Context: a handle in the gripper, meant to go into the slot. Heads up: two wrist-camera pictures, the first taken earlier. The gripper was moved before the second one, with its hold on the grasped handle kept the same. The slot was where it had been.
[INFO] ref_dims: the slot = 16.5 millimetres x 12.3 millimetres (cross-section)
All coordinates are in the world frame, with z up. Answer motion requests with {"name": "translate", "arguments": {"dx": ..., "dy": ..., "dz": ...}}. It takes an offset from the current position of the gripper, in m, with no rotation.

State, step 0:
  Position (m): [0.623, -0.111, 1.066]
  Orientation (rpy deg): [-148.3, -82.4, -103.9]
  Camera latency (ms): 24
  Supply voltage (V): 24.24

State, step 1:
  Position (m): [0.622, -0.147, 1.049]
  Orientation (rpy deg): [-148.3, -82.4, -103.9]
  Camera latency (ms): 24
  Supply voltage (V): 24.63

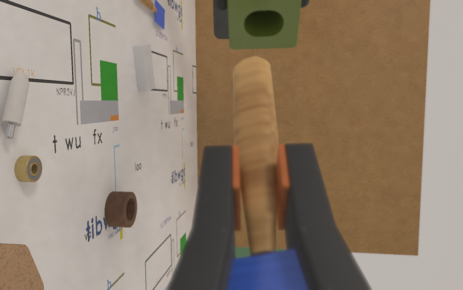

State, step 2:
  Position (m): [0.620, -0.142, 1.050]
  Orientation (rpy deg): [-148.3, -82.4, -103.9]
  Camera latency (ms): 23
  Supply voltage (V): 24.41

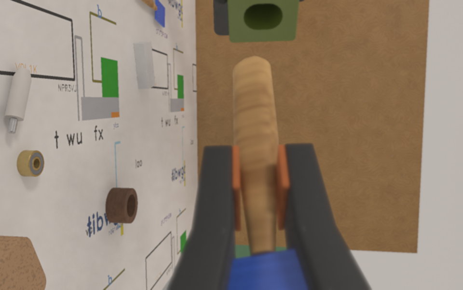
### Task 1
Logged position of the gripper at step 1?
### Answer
[0.622, -0.147, 1.049]
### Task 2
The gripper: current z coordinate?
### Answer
1.050
